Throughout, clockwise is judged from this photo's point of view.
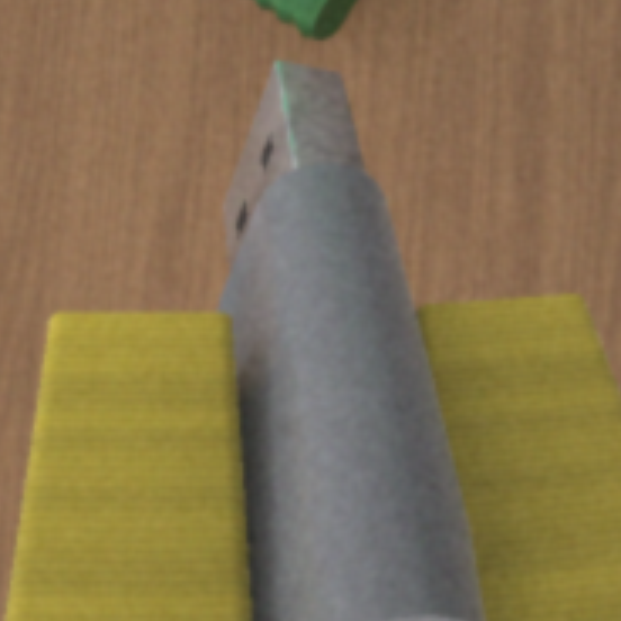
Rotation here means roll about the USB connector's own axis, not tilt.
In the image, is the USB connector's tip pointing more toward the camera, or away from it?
away
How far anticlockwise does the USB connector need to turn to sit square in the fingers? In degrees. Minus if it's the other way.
14
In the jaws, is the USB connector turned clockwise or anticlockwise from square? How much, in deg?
clockwise, 14°
